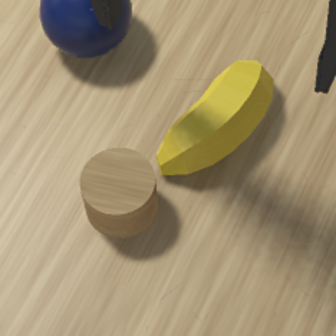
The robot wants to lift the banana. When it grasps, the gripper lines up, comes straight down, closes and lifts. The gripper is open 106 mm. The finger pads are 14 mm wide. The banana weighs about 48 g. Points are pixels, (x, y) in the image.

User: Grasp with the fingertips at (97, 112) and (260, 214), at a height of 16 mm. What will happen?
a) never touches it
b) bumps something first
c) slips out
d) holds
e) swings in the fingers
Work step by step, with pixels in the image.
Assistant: Way in: clear.
The fingers overlap it by 10 mm from their tips.
They meet a corner or a slope.
That's too steep for friction to hold.
Answer: c
